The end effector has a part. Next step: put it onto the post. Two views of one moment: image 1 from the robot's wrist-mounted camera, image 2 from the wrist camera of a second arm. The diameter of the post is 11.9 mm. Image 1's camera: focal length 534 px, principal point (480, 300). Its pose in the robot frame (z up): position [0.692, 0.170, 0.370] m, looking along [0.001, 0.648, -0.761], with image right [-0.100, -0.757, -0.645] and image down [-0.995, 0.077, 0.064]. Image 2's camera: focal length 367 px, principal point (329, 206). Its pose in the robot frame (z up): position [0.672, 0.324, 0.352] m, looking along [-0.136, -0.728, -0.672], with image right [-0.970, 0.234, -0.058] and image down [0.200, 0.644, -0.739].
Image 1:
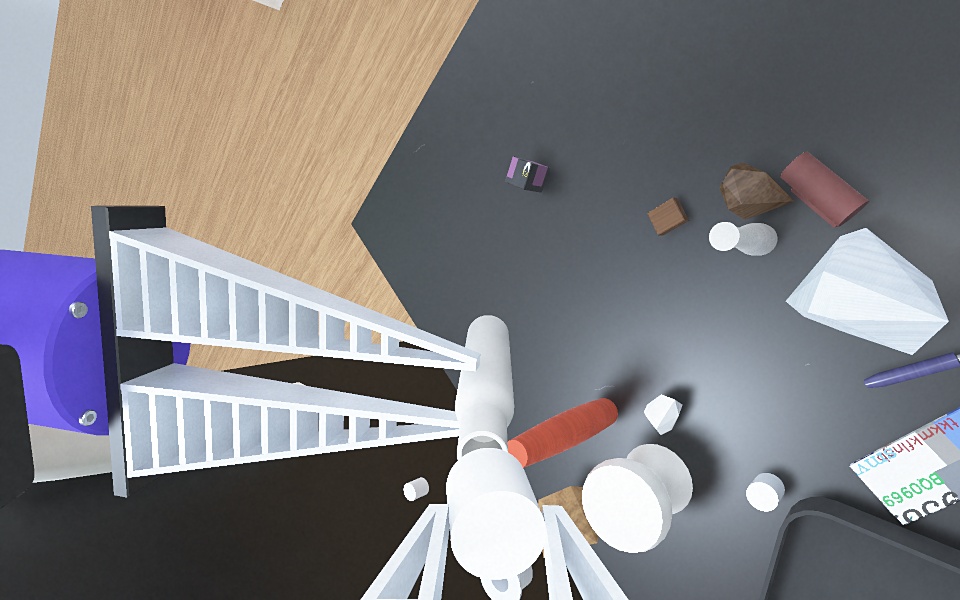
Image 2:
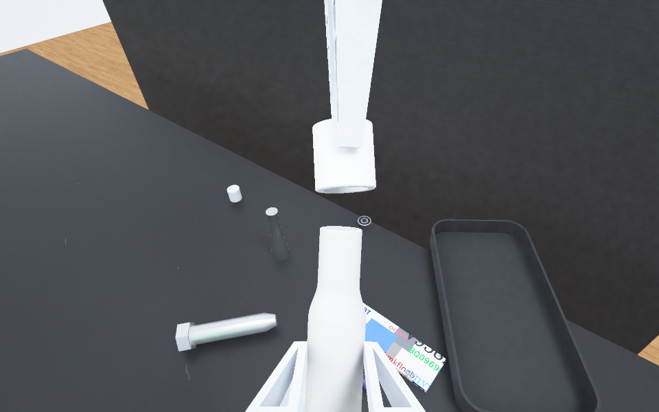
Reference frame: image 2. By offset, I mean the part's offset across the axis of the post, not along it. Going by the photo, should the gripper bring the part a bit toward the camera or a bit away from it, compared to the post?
A bit toward the camera, 1.3 mm.

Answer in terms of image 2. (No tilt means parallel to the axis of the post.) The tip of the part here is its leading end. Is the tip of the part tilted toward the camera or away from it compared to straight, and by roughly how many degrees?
Toward the camera, 7°

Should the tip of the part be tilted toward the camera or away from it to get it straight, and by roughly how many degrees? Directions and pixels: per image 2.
Away from the camera, 7°

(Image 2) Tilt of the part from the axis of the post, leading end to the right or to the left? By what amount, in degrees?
right, 6 degrees

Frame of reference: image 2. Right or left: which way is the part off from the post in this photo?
It's off to the right.

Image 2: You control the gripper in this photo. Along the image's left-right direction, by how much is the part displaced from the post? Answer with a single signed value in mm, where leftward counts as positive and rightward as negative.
-0.8 mm
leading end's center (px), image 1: (486, 485)
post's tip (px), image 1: (482, 454)
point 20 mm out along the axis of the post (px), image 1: (479, 507)
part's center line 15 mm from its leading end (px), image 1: (496, 525)
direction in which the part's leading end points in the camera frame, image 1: [-0.11, -0.15, 0.98]
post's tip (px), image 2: (341, 228)
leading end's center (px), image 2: (345, 189)
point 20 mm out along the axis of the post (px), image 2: (344, 157)
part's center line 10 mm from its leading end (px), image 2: (343, 155)
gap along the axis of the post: 11.0 mm
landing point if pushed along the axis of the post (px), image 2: (343, 228)
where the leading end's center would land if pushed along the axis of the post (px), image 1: (487, 458)

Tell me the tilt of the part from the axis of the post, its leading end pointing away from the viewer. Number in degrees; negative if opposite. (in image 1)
5
